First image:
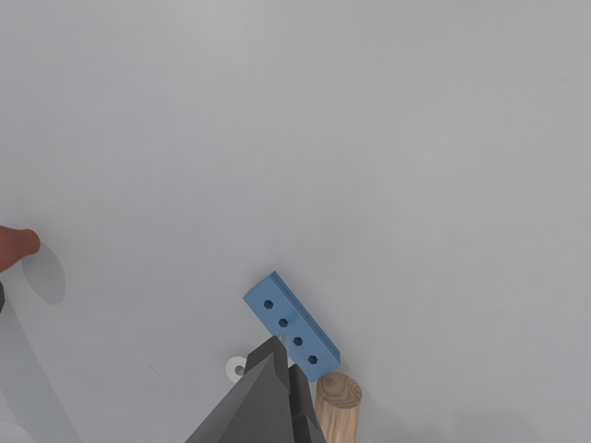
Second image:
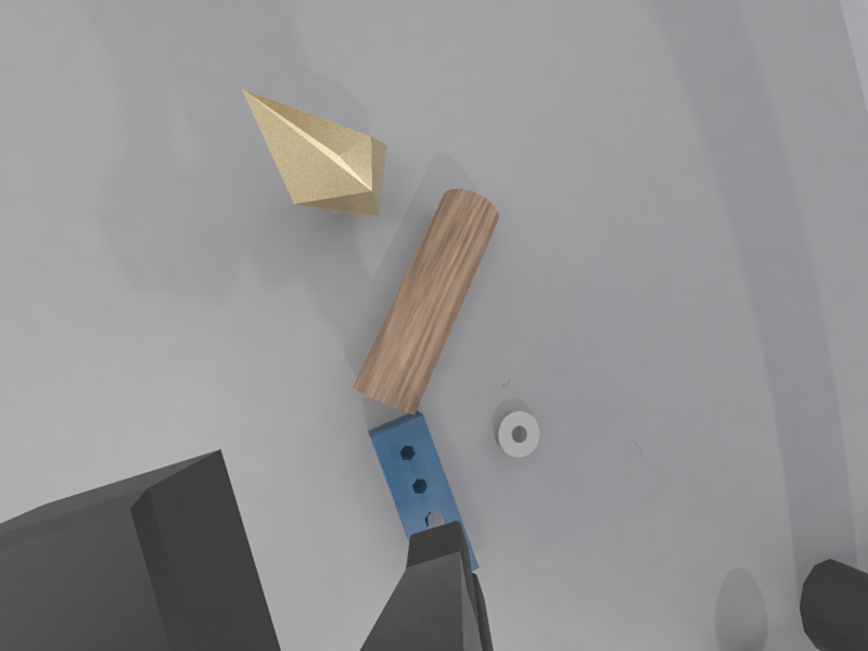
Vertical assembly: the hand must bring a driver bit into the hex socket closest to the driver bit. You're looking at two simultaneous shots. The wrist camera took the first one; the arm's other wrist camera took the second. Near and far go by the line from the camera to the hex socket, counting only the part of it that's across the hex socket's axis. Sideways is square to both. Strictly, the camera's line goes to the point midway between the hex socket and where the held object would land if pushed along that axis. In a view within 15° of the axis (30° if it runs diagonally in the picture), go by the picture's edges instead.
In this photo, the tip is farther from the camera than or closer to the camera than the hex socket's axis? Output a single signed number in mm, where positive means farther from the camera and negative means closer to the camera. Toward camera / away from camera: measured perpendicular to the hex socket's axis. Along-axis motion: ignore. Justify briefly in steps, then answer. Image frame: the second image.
The second image: tip at (435, 517), hex socket at (432, 519)
The first image: tip at (284, 337), hex socket at (283, 323)
Let g be the gap along the axis, d the offset away from the second image's camera, and s the offset to the right in the second image
s ≈ 1.4 mm
In the second image it looks -0.1 mm out along the axis: 0.45 g + 0.89 d - 0.01 s = -0.1
In the first image it looks 6.9 mm out along the axis: 0.53 g - 0.3 d + 0.79 s = 6.9
Solving: g = 8.5 mm, d = -4.4 mm
Answer: -4.4
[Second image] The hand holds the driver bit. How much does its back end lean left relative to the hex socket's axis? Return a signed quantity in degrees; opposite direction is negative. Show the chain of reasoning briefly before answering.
Tip at (435, 517)
10 mm back along its center line: (437, 532)
If it were straight, that would be at (442, 529)
The difference has a component of 6.5 px left
At about 2.99 px/mm, that's 6.5 / 2.99 = 2.2 mm
Its back end leans asin(2.2 / 10) = 13° that way, so its tip points right
Answer: 13
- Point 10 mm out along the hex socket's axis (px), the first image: (279, 332)
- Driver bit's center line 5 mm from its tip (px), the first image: (283, 341)
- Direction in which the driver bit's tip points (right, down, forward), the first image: [0.01, 0.02, 1.00]
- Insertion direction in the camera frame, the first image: [0.16, -0.13, 0.98]
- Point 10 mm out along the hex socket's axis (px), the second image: (438, 531)
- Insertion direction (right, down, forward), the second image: [-0.25, 0.09, 0.96]
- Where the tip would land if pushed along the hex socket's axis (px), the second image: (429, 508)
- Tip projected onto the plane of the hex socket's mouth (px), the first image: (287, 329)
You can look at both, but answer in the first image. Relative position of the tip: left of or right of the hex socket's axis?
Right
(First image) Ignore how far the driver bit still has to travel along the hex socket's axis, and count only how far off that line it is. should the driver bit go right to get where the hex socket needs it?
no
